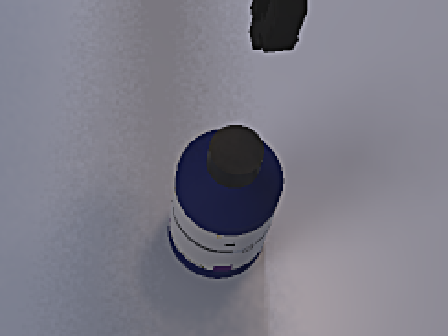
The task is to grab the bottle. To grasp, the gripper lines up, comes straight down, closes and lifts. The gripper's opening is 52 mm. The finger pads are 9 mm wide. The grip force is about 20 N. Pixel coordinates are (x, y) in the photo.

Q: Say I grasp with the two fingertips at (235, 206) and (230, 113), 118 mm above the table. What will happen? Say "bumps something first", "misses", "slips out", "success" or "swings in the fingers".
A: success
